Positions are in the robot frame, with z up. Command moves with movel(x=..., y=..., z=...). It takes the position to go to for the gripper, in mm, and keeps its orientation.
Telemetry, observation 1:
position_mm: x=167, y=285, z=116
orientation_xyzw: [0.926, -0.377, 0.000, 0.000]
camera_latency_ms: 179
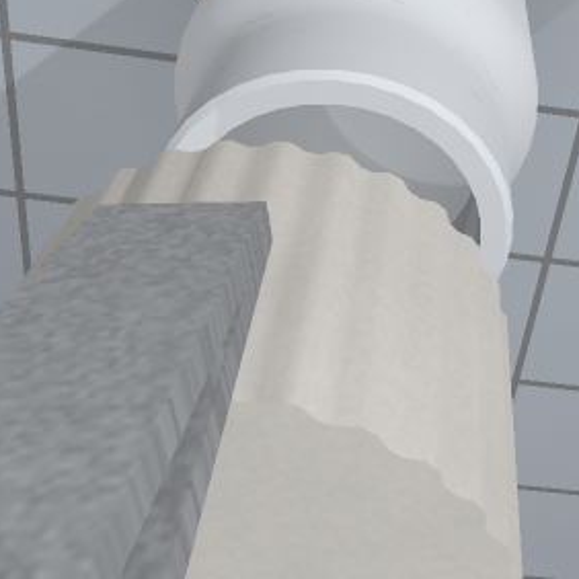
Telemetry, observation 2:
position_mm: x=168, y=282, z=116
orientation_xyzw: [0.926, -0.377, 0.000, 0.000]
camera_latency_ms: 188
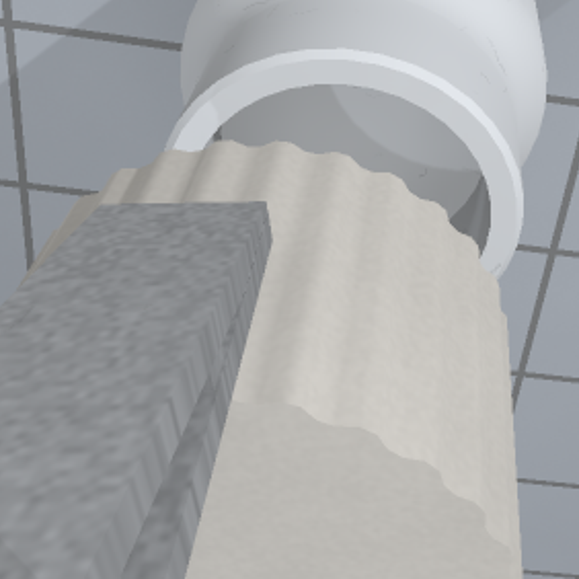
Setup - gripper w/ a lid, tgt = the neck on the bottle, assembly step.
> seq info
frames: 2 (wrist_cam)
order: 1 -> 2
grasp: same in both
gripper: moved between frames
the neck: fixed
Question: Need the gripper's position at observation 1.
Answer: x=167, y=285, z=116
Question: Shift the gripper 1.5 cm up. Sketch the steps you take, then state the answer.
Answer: Now at x=168, y=282, z=116
Move by x=0, y=0, z=15
x: 168 + 0 = 168
y: 282 + 0 = 282
z: 116 + 15 = 131
Answer: movel(x=168, y=282, z=131)
